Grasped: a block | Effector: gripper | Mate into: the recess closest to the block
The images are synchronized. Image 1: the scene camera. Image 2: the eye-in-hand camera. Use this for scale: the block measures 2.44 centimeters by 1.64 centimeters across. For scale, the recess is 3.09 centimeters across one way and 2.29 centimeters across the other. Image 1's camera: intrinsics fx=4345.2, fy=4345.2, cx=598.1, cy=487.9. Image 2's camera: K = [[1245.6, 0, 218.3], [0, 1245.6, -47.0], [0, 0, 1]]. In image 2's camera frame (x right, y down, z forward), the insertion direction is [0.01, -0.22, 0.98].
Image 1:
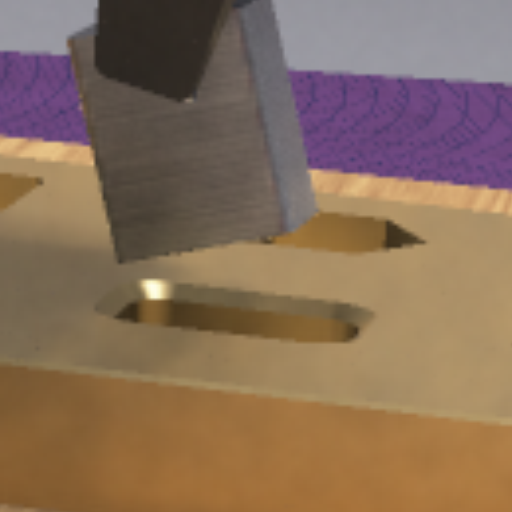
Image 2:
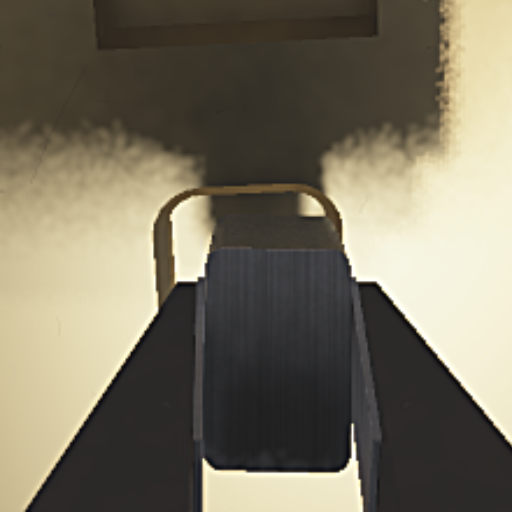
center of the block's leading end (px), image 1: x=218, y=237
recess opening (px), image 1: x=236, y=311
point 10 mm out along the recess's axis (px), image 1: x=242, y=236
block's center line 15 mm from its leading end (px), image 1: x=193, y=124
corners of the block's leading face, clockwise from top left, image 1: x=113, y=264, x=146, y=240, x=321, y=209, x=293, y=233
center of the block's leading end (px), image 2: x=274, y=306
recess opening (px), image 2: x=251, y=299
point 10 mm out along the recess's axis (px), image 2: x=252, y=336
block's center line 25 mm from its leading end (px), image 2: x=276, y=350
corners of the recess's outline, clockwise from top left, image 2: x=164, y=202, x=327, y=195, x=335, y=393, x=178, y=400
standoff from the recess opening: 9 mm
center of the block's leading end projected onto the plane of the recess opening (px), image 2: x=272, y=275
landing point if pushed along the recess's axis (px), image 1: x=213, y=303
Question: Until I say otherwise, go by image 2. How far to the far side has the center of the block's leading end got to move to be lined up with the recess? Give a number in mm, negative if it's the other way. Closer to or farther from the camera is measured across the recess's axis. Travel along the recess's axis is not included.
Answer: 4
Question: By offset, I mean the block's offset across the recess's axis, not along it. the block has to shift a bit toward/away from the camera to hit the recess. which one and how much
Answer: away, 4 mm
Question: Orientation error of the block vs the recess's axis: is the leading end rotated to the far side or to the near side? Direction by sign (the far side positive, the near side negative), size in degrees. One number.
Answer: 17.1
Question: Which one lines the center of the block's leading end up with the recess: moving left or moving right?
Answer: left
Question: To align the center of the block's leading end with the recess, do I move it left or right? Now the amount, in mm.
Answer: left, 3 mm
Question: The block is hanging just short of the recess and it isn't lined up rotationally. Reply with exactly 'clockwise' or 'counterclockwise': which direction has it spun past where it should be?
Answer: clockwise
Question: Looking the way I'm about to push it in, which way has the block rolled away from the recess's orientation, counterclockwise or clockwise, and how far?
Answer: Clockwise, 3.2°.
